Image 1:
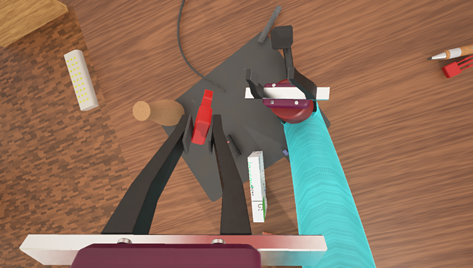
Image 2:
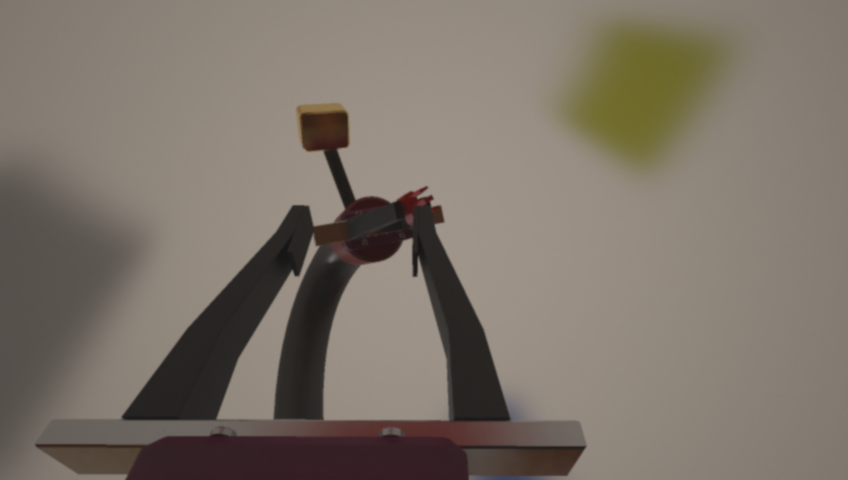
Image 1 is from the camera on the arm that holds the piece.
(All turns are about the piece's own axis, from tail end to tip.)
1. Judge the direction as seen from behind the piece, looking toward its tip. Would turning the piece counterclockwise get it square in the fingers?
yes

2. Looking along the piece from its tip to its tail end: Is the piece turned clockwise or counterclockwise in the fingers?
counterclockwise

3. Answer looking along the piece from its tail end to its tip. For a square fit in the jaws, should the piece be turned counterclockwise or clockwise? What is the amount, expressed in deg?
19.0° counterclockwise
